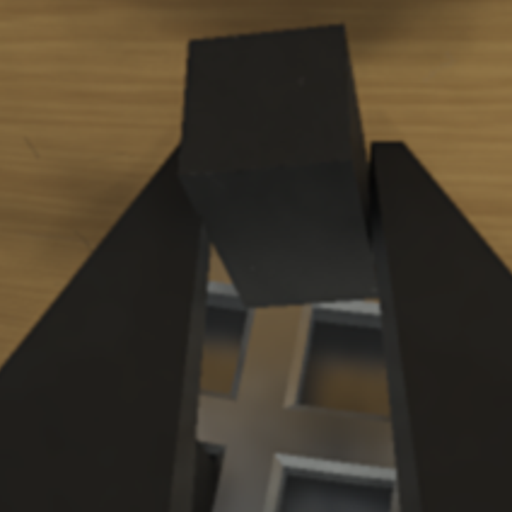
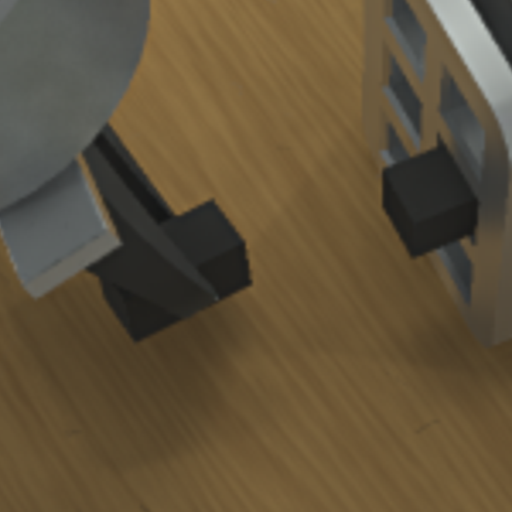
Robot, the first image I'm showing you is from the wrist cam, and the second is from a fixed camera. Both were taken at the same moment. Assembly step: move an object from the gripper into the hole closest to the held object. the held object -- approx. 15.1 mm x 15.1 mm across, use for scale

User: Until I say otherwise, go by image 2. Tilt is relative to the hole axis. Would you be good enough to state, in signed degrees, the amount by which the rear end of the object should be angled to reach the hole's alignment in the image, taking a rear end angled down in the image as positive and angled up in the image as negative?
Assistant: -4.0°
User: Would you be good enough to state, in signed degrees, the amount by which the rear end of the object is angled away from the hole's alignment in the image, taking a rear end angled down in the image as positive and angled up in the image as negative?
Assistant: +4.0°
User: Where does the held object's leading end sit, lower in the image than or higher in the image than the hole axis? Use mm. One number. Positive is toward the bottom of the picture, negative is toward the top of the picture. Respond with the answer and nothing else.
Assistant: 2.9
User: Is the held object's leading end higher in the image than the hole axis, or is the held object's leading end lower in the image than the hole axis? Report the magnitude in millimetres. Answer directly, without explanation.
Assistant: 2.9 mm lower
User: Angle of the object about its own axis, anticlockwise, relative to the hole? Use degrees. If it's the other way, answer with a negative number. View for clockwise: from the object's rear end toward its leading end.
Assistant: 10.6
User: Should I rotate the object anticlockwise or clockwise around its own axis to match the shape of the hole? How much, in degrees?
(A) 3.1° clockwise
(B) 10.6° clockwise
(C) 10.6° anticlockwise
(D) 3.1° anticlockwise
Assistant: B
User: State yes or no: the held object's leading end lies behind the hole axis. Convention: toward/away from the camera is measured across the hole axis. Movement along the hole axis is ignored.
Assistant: no
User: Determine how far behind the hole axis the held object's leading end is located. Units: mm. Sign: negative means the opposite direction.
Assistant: -3.7
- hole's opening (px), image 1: (356, 358)
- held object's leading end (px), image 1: (311, 244)
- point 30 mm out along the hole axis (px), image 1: (352, 281)
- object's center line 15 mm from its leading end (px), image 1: (290, 179)
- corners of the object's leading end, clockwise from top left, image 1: (247, 193), (372, 182), (380, 299), (245, 309)
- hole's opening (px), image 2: (398, 161)
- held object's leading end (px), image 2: (232, 241)
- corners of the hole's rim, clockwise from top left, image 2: (383, 112), (416, 169), (414, 208), (381, 152)
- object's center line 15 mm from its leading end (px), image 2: (173, 270)
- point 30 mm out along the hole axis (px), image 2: (279, 209)
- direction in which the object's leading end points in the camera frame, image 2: [0.86, -0.42, 0.29]
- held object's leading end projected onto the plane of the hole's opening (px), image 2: (407, 171)
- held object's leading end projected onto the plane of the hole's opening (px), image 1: (327, 365)
